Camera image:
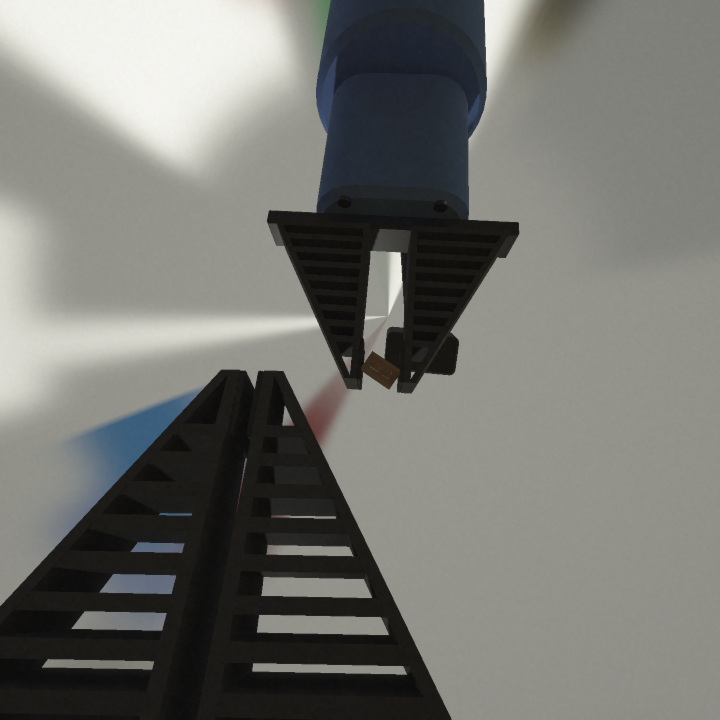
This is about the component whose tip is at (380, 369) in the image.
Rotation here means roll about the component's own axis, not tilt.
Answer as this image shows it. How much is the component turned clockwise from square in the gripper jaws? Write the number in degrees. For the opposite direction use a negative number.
30

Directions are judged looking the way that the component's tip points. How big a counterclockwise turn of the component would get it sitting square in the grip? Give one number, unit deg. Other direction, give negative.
-30

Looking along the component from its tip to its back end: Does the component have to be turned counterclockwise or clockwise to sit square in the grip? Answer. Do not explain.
counterclockwise
